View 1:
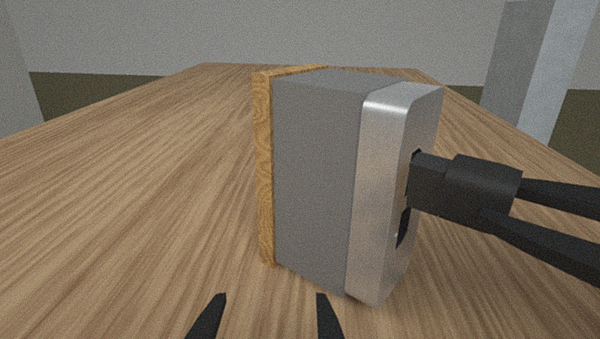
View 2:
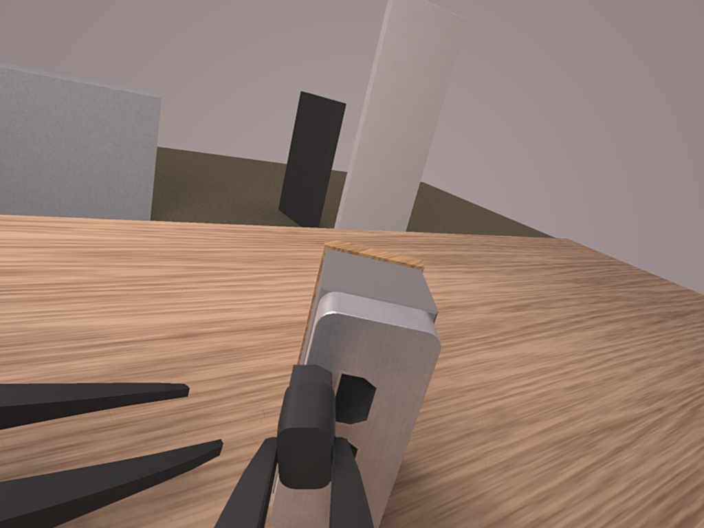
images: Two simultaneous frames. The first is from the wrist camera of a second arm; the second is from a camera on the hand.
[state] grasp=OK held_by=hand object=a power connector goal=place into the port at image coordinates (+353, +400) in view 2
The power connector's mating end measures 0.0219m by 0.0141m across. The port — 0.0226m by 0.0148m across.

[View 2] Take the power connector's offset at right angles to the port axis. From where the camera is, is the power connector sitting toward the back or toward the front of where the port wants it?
front
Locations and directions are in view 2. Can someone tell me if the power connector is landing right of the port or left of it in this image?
It's landing left of it.
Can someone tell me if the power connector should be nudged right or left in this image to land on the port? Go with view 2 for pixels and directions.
It should be nudged right.
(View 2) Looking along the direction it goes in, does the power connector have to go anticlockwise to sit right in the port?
No
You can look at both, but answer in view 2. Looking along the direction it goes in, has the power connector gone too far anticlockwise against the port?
Yes
